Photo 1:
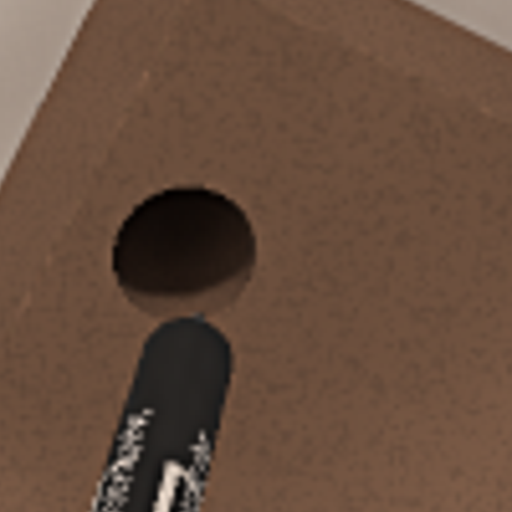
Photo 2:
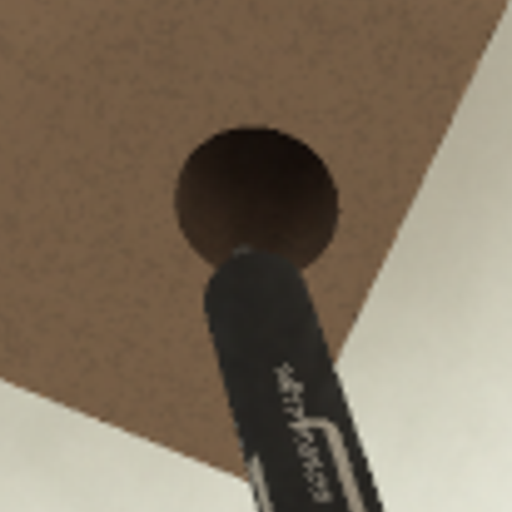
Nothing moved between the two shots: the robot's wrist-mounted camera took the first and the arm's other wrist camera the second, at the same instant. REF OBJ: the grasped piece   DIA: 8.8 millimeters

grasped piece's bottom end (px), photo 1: [199, 317]
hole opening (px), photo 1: [184, 255]
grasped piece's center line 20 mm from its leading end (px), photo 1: [177, 395]
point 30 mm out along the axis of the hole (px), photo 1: [219, 369]
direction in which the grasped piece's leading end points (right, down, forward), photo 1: [0.19, -0.46, 0.87]
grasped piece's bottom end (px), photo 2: [240, 247]
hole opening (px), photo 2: [256, 204]
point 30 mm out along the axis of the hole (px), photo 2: [222, 340]
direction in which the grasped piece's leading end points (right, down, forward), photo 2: [-0.23, -0.50, 0.84]
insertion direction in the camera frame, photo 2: [-0.01, -0.50, 0.86]
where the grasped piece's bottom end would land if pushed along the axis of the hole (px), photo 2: [255, 190]
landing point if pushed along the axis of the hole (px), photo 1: [184, 268]
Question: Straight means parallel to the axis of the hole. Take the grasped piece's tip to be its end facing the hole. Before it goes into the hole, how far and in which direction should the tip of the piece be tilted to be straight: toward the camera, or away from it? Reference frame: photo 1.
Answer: 4° toward the camera
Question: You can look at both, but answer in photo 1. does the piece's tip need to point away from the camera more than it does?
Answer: no
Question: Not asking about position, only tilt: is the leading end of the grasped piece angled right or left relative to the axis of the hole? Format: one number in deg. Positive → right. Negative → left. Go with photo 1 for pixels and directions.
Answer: 11
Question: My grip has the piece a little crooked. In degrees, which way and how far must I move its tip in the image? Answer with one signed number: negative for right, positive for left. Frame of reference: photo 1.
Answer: 11°
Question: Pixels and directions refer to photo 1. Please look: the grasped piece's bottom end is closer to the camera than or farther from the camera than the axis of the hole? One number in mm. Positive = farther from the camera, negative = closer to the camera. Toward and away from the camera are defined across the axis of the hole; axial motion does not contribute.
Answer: 1.4
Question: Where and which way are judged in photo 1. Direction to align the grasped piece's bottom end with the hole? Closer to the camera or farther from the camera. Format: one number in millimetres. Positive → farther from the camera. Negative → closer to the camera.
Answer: -1.4
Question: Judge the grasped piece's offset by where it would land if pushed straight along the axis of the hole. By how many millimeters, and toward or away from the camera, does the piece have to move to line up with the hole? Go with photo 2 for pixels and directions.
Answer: 1.3 mm away from the camera.
